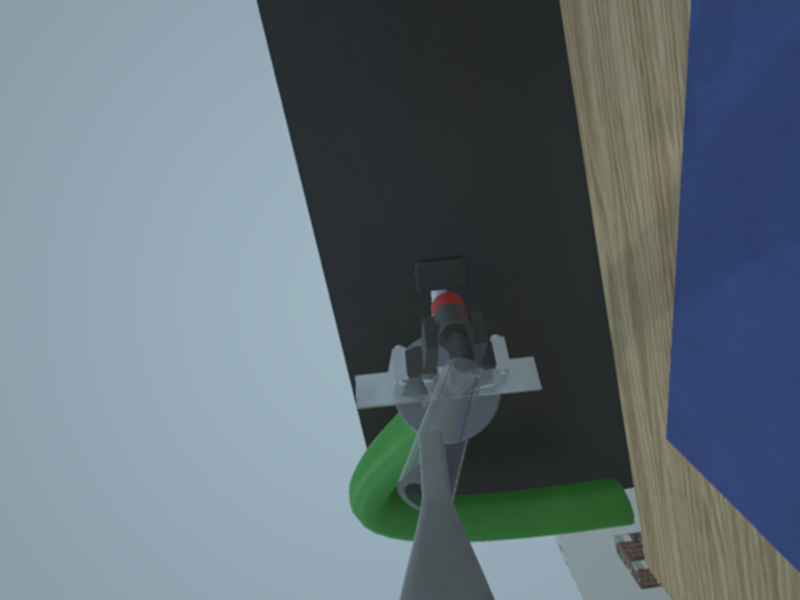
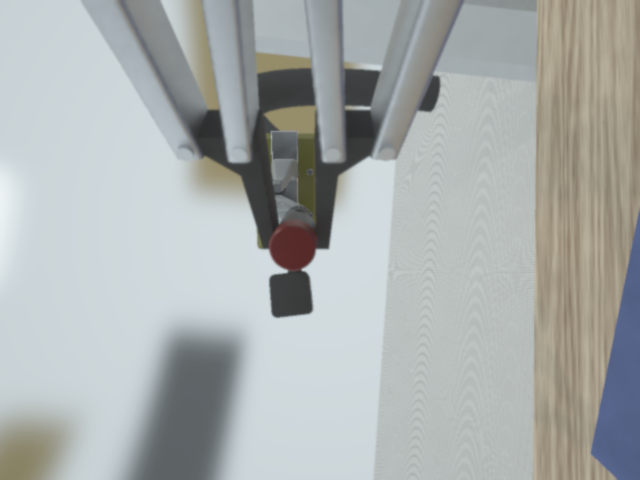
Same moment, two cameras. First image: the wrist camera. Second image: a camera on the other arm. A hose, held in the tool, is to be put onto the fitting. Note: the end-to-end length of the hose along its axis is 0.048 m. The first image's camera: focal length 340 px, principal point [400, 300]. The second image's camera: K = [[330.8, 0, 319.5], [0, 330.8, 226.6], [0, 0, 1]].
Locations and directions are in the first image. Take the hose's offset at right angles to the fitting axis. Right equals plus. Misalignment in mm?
-1.4 mm
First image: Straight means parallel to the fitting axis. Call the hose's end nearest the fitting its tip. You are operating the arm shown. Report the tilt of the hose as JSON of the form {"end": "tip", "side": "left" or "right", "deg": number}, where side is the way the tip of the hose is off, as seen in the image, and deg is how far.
{"end": "tip", "side": "right", "deg": 22}
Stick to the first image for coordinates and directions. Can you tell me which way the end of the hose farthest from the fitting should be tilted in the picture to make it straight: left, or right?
Right
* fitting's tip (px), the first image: [464, 364]
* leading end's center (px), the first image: [462, 372]
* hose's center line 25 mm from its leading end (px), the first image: [446, 426]
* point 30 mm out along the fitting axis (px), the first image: [482, 427]
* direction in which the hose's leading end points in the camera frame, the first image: [0.35, -0.48, 0.80]
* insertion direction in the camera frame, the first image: [-0.02, -0.46, 0.89]
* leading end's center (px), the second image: [297, 219]
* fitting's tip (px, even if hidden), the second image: [300, 221]
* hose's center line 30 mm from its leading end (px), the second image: [281, 209]
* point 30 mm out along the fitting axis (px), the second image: [303, 210]
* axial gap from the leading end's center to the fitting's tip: 4.9 mm
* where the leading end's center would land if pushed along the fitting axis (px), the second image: [297, 221]
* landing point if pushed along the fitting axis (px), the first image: [460, 364]
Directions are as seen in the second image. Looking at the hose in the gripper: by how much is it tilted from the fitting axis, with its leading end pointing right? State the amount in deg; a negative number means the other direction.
22
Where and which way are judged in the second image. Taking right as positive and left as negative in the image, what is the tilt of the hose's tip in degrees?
22°
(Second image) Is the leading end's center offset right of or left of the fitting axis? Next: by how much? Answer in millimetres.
left, 1.4 mm
